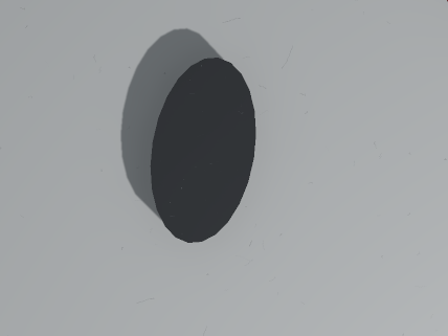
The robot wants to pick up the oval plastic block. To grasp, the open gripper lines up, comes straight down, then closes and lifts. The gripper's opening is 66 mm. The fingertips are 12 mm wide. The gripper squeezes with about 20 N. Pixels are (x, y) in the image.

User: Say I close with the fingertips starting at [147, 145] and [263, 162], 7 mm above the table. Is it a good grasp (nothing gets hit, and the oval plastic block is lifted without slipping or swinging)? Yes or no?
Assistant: Yes
